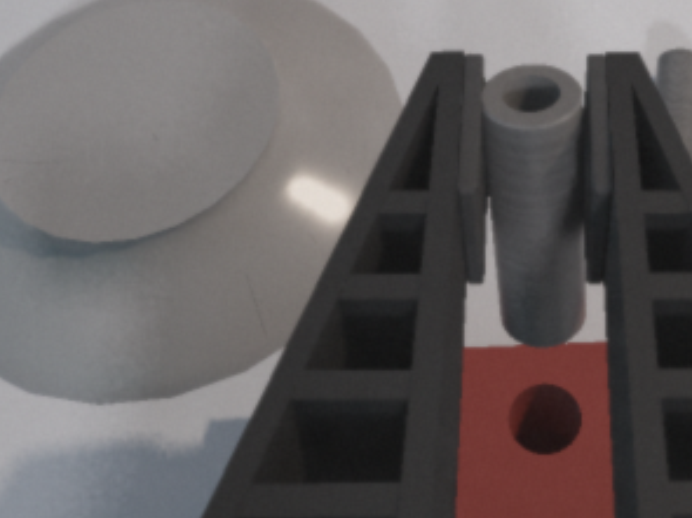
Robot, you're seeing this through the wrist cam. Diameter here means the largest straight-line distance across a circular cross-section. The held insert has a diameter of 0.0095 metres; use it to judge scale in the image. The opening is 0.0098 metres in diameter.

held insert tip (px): (543, 312)
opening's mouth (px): (545, 418)
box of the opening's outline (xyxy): [508, 383, 581, 454]
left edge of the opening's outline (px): (508, 418)
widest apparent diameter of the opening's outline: 74 px
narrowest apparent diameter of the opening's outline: 71 px
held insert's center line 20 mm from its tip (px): (535, 180)
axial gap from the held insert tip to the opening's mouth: 29.4 mm
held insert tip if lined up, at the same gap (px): (544, 301)
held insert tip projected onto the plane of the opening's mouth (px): (544, 427)
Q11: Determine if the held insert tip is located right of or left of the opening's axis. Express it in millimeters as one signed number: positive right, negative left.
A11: -0.1
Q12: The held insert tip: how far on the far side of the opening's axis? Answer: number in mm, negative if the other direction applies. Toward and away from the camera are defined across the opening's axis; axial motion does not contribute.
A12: -1.3
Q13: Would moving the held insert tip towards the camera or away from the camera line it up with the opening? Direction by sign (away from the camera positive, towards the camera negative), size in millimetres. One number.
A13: 1.3
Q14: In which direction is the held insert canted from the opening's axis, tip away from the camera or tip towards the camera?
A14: towards
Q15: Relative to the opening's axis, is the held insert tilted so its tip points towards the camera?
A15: yes
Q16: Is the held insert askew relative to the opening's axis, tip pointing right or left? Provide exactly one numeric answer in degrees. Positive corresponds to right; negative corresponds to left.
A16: 2
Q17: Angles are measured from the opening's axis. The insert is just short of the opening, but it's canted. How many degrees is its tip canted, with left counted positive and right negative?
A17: -2°
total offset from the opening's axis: 1.3 mm
